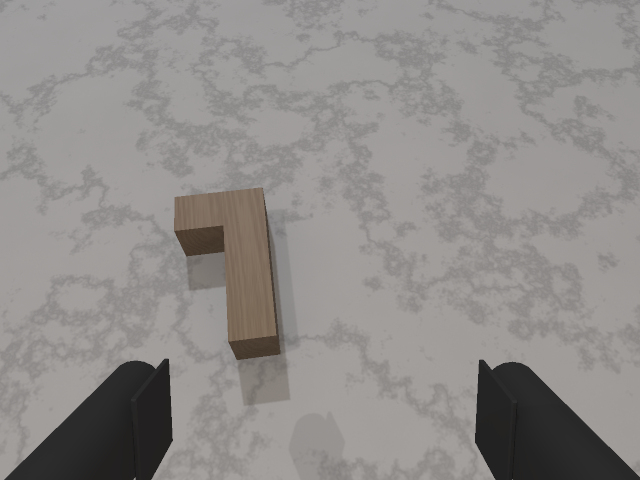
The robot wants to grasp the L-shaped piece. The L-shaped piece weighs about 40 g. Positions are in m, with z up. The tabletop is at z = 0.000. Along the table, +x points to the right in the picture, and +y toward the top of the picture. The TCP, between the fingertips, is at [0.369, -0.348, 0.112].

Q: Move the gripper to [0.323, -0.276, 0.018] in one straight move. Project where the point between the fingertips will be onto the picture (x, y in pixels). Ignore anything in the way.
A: [230, 299]

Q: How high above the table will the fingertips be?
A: 0.018 m

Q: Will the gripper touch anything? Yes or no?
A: No
